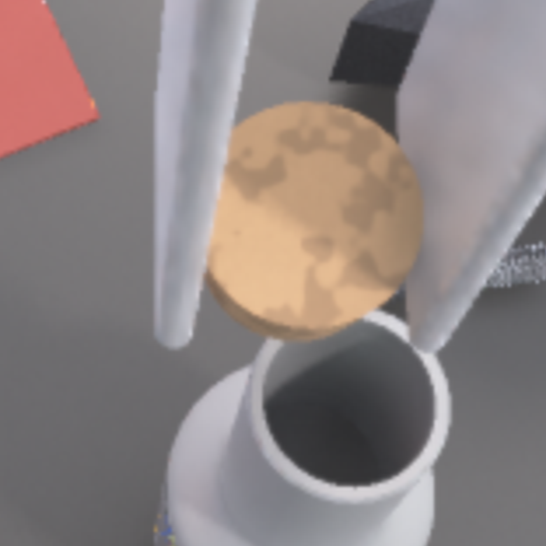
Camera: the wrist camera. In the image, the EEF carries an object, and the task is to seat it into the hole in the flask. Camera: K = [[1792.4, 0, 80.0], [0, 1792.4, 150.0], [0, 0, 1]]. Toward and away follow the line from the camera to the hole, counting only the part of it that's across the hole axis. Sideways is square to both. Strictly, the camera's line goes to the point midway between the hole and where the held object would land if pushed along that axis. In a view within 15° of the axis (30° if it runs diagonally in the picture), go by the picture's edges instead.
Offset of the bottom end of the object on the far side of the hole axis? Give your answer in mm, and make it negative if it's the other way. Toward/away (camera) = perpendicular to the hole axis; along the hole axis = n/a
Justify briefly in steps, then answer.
Tip at (282, 271), hole at (348, 400)
Gap along the axis ≈ 8.9 mm
Pushed straight in, it lands at (273, 298)
Its miss has a component of 63.8 px farther from the camera
Scale that way ≈ 9.35 px/mm
Offset = 63.8 / 9.35 = 6.8 mm
Final answer: +6.8
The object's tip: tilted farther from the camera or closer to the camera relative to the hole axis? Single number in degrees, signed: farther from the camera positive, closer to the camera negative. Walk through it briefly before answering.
Tip at (282, 271)
30 mm back along its center line: (302, 227)
If it were straight, that would be at (318, 159)
The difference has a component of 66.3 px closer to the camera
At about 11.22 px/mm, that's 66.3 / 11.22 = 5.9 mm
Its upper end leans asin(5.9 / 30) = 11° that way, so its tip points farther from the camera
Final answer: +11
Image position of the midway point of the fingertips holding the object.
(296, 216)
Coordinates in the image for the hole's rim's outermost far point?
(380, 324)
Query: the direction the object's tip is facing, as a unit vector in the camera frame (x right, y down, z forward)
[0.05, 0.19, 0.98]
